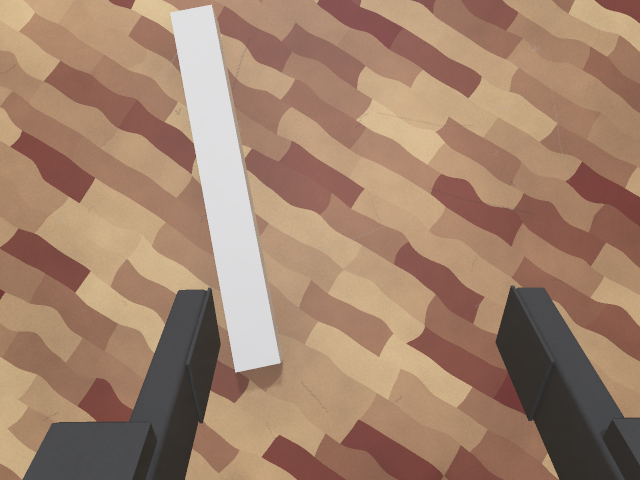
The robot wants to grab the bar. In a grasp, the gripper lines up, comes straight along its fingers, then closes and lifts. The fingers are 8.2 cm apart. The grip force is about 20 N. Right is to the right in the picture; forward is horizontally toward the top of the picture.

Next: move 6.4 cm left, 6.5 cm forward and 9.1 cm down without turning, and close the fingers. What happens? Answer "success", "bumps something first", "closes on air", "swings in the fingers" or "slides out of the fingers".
success
